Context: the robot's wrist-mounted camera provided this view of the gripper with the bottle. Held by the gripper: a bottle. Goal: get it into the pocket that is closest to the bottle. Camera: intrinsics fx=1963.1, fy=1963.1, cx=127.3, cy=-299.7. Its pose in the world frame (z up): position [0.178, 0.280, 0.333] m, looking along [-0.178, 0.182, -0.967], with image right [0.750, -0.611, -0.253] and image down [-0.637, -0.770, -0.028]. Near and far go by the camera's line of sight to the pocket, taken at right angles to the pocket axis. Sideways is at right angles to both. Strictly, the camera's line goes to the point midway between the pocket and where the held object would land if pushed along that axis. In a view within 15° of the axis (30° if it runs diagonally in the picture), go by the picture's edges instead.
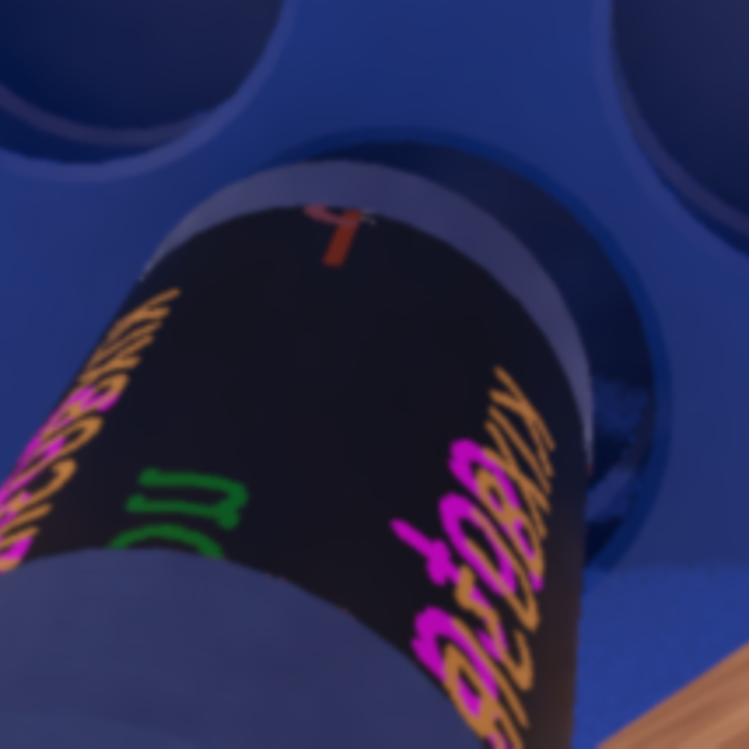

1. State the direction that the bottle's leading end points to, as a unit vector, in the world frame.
[0.08, 0.09, -0.99]
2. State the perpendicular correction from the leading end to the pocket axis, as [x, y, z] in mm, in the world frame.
[2.7, -5.1, 0.0]
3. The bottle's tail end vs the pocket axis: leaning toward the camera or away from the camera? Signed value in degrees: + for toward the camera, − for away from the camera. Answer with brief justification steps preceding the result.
If it were straight, the bottle would be seen about 19° from end-on
It's seen about 26° from end-on
Its tail end leans 26 - 19 = 7° away from the camera, so its leading end points toward the camera
Answer: -7
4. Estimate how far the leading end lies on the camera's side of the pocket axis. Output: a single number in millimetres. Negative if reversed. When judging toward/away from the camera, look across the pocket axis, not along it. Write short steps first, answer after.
Leading end at (352, 383), pocket at (407, 384)
Gap along the axis ≈ 8.3 mm
Pushed straight in, it lands at (362, 362)
Its miss has a component of 0.3 px toward the camera
Scale that way ≈ 8.17 px/mm
Offset = 0.3 / 8.17 = 0.0 mm
Answer: 0.0
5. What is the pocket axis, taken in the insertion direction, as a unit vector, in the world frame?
[0.00, 0.00, -1.00]
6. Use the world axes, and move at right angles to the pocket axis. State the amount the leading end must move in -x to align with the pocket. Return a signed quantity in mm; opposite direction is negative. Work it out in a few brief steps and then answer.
Move right ≈ 5.7 mm, along [0.48, -0.88, 0.00]
Move away from the camera ≈ 0.0 mm, along [-0.88, -0.48, 0.00]
x: 5.7 × 0.48 + 0.0 × -0.88 = 2.7 mm
Answer: -2.7
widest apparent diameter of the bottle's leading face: 447 px
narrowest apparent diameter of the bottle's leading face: 398 px
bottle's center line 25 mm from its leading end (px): (317, 487)
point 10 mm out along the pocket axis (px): (396, 411)
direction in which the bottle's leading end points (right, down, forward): [0.26, -0.10, 0.96]
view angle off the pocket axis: 19 degrees
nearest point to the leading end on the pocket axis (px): (398, 406)
